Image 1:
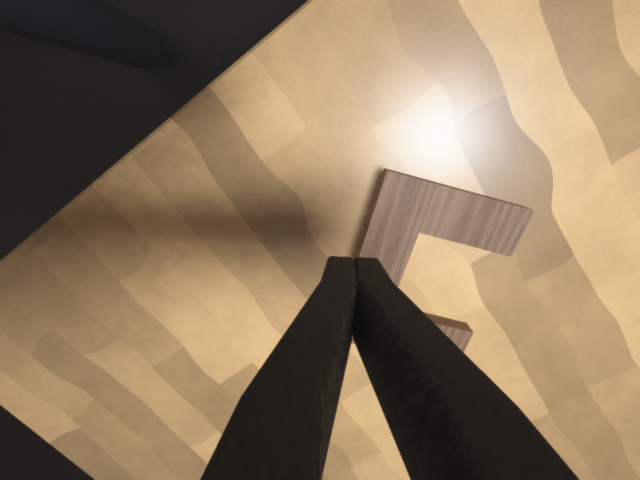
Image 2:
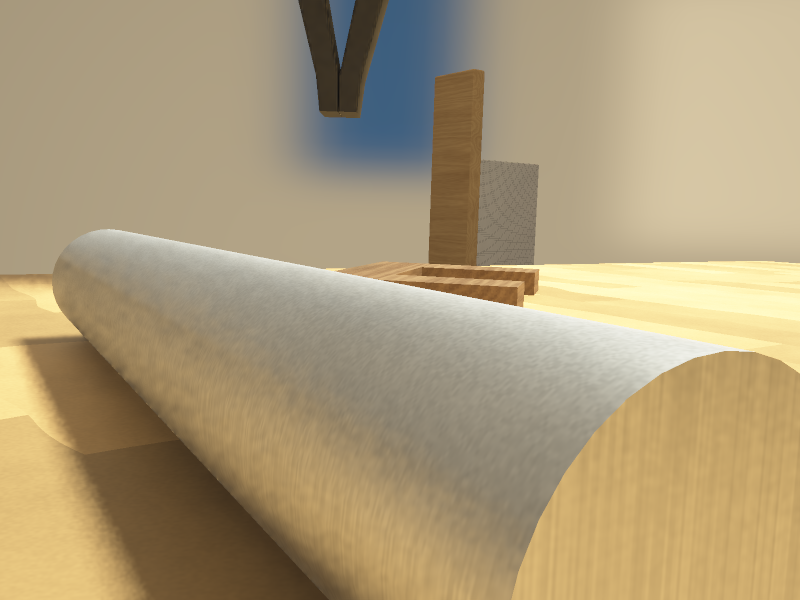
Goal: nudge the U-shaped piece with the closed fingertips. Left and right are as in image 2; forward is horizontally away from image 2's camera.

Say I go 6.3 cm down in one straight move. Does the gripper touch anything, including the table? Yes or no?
No
